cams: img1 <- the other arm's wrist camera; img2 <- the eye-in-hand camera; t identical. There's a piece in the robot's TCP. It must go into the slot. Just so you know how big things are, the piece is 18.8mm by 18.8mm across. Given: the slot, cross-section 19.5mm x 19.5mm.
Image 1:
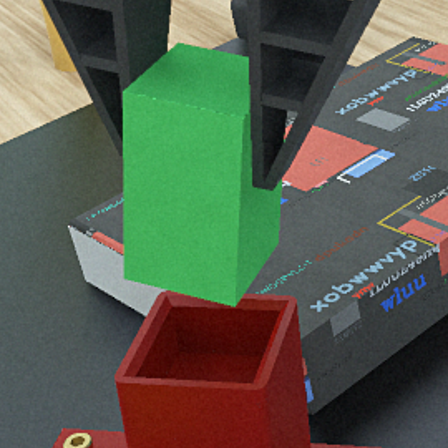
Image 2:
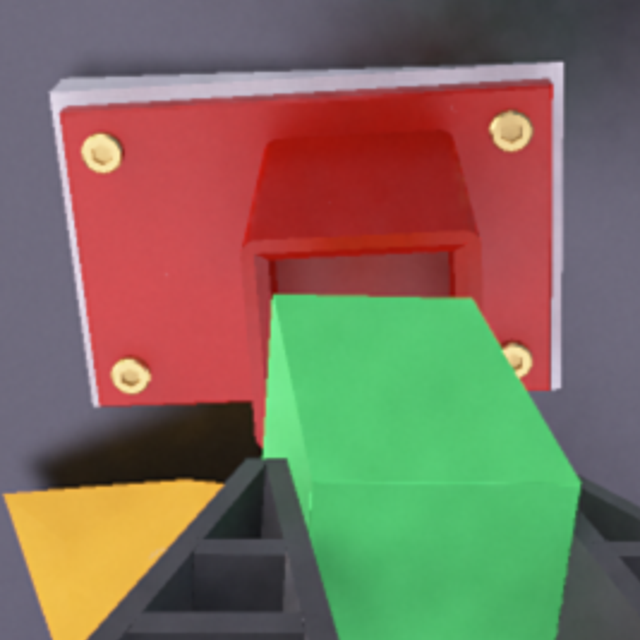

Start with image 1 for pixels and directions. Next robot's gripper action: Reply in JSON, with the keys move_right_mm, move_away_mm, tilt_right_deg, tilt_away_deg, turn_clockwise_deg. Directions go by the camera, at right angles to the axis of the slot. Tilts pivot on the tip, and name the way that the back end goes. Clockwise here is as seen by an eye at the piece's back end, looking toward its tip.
{"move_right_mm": -0.7, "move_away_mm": -2.0, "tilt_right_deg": -8, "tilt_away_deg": 3, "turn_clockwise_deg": -7}

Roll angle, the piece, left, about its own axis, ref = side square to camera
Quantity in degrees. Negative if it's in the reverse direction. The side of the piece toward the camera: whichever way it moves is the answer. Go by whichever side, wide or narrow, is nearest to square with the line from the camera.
+23
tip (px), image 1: (203,260)
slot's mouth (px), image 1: (209,337)
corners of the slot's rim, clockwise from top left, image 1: (171,299), (279,304), (251,378), (133,371)
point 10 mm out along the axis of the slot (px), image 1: (202,287)
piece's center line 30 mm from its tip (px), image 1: (208,99)
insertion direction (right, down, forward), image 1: [0.03, 0.90, 0.44]
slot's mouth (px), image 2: (364,345)
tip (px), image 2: (365,387)
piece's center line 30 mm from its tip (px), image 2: (424,568)
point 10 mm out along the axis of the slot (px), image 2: (365,388)
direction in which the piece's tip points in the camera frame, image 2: [-0.07, -0.35, 0.93]
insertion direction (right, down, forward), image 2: [0.06, -0.36, 0.93]
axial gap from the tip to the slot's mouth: 14 mm
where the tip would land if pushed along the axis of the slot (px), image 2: (363,327)
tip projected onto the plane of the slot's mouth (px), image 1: (212,329)
